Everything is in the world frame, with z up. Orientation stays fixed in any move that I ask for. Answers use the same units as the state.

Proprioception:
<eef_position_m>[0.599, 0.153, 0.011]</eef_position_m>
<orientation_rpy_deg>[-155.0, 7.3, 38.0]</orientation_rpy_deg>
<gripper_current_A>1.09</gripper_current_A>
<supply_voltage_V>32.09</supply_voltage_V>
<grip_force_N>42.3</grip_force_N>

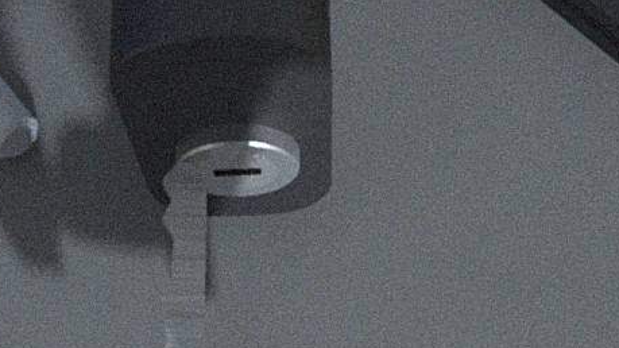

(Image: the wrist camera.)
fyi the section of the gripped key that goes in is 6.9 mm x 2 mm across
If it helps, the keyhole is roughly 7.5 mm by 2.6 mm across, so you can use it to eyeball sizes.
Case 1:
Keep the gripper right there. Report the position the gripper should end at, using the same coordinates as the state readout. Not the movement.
[0.599, 0.153, 0.011]
